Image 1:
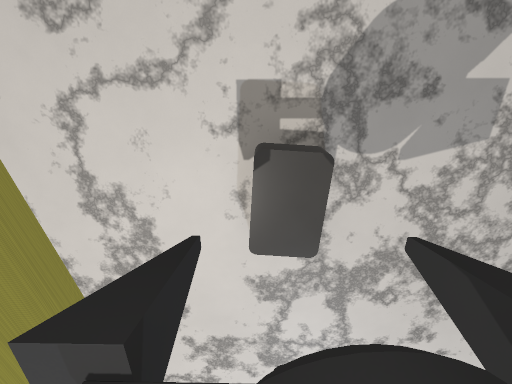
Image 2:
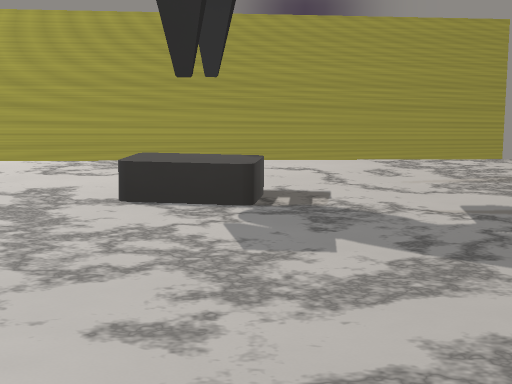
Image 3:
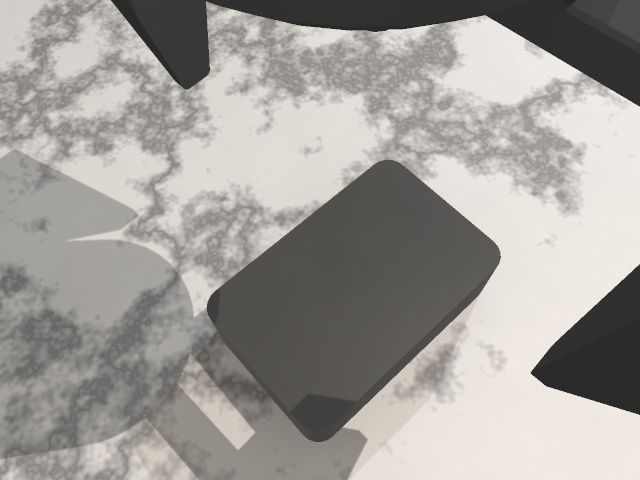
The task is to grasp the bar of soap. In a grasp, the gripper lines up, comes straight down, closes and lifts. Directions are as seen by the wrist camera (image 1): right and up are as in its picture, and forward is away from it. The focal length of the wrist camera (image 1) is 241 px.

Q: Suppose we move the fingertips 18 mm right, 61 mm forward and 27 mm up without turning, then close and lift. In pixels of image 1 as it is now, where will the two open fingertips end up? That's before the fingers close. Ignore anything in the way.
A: (241, 190) and (380, 191)

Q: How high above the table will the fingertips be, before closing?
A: 8 mm

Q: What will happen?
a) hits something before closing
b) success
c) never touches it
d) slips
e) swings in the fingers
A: b

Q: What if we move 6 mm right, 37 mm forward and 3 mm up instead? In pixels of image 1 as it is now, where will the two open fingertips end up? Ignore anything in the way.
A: (221, 226) and (380, 227)

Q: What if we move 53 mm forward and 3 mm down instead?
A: (216, 231) and (361, 232)

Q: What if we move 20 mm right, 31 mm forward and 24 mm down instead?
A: (241, 268) and (407, 270)

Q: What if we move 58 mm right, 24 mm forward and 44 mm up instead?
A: (301, 164) and (474, 164)
